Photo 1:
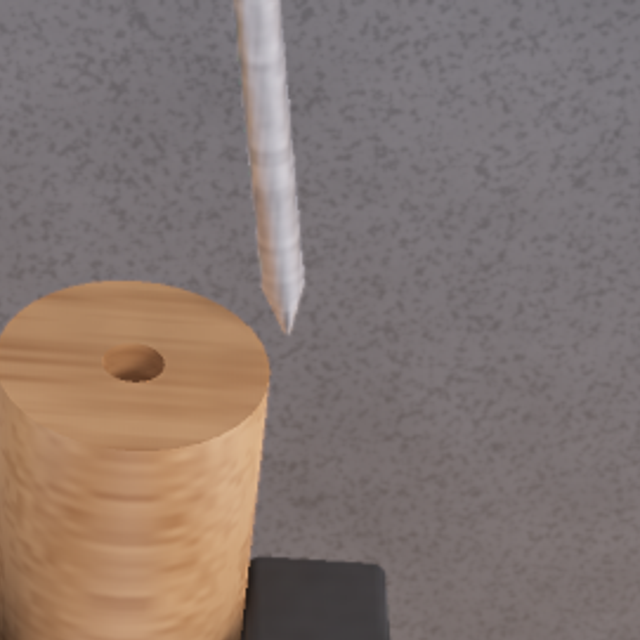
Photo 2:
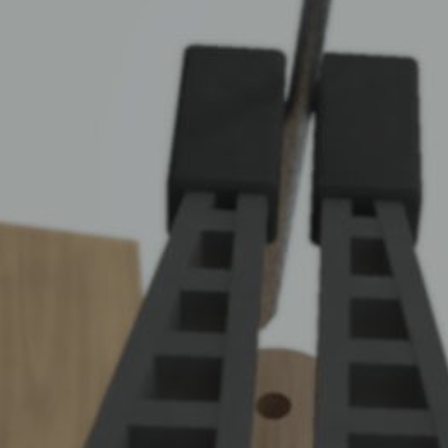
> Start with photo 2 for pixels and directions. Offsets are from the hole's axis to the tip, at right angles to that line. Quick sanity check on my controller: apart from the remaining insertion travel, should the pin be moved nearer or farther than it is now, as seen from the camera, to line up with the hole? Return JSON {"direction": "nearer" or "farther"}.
{"direction": "nearer"}

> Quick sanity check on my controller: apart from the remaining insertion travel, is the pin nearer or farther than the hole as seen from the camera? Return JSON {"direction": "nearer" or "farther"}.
{"direction": "farther"}

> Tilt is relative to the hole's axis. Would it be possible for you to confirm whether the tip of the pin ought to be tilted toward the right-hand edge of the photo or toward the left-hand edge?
It ought to be tilted toward the right-hand edge.

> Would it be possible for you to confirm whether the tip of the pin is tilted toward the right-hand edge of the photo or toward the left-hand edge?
It is tilted toward the left-hand edge.

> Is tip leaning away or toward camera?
away

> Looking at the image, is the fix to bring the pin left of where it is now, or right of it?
The fix is to bring it right.

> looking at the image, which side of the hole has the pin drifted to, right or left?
left

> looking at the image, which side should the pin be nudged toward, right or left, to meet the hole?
right
